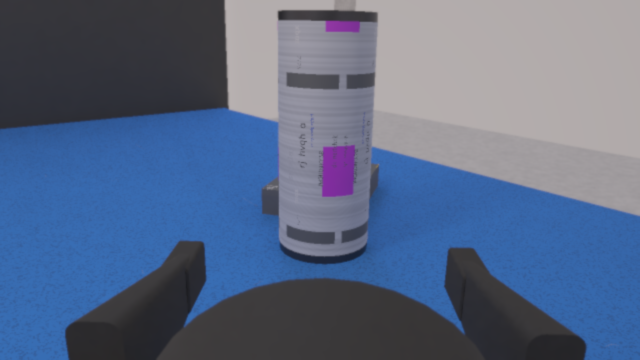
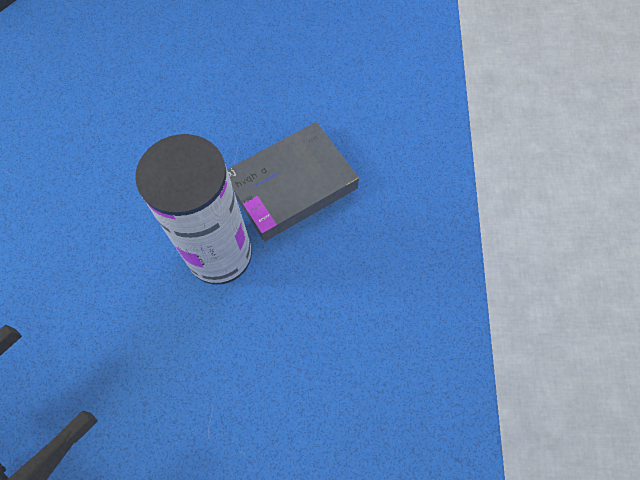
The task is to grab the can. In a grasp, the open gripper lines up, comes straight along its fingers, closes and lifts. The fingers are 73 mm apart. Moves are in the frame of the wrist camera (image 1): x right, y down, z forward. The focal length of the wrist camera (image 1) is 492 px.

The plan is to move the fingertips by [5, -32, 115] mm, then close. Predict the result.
A finger catches its edge, and pushes it aside.

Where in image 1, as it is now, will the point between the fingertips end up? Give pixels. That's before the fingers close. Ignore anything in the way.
[331, 168]

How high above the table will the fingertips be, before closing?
53 mm

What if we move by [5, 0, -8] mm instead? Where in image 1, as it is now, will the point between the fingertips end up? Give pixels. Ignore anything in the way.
[343, 269]

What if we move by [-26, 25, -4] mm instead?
[236, 352]

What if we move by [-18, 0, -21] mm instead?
[256, 276]

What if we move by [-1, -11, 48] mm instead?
[321, 216]

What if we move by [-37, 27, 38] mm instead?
[228, 317]

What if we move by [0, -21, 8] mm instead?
[325, 195]

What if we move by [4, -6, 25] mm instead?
[334, 236]

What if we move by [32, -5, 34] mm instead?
[409, 235]
